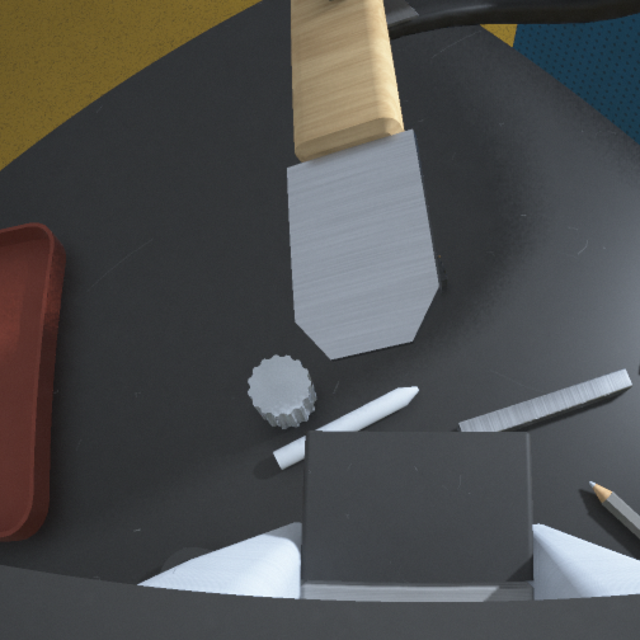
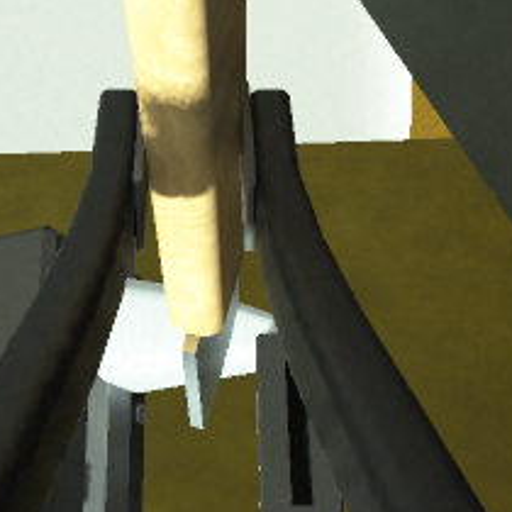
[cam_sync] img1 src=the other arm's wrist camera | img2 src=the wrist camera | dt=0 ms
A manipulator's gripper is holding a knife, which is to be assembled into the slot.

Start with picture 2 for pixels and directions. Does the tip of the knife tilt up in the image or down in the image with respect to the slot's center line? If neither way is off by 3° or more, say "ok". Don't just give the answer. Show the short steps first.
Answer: Tip at (217, 377)
50 mm back along its center line: (208, 251)
If it were straight, that would be at (207, 293)
The difference has a component of 43.5 px up in the image
At about 6.28 px/mm, that's 43.5 / 6.28 = 6.9 mm
Its rear end leans asin(6.9 / 50) = 8° that way, so its tip points down in the image
So: Down
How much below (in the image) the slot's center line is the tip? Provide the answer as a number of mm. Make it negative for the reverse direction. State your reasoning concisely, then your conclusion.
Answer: Tip at (217, 377), slot at (298, 430)
Gap along the axis ≈ 11.5 mm
Pushed straight in, it lands at (219, 392)
Its miss has a component of 38.9 px up in the image
Scale that way ≈ 5.24 px/mm
Offset = 38.9 / 5.24 = 7.4 mm
So: -7.4
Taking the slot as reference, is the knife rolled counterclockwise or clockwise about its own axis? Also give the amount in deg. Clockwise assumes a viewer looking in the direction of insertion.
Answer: Clockwise, 16°
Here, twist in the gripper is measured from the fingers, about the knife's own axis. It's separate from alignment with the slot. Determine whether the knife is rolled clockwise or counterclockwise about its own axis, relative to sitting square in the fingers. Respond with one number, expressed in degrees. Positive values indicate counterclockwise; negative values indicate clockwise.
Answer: -16
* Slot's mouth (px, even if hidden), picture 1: (417, 439)
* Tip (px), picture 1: (372, 351)
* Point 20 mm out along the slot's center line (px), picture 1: (418, 335)
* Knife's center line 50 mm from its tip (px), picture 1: (346, 114)
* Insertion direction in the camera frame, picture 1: [-0.01, 0.95, -0.30]
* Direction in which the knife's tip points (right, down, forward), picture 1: [0.13, 0.94, -0.30]
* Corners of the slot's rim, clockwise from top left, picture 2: (284, 360), (305, 360), (313, 506), (291, 506)
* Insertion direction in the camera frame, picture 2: [0.05, 0.53, 0.85]
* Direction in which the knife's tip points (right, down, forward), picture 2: [0.04, 0.64, 0.77]
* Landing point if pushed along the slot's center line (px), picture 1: (370, 421)
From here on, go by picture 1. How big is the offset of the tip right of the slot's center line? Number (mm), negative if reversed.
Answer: -8.0
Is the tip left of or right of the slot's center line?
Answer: Left
